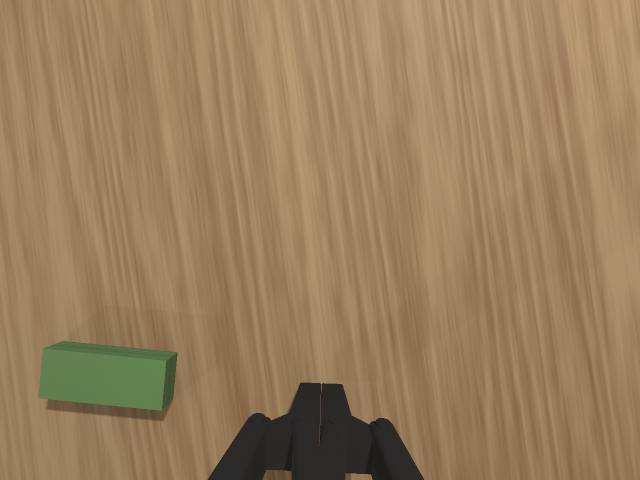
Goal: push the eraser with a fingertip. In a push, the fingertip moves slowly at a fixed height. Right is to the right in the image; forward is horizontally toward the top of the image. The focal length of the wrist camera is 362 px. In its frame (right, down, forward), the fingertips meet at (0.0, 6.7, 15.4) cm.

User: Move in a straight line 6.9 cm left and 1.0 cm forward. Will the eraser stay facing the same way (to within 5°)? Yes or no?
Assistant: Yes

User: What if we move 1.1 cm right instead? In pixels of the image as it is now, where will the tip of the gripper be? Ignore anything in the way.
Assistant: (346, 397)
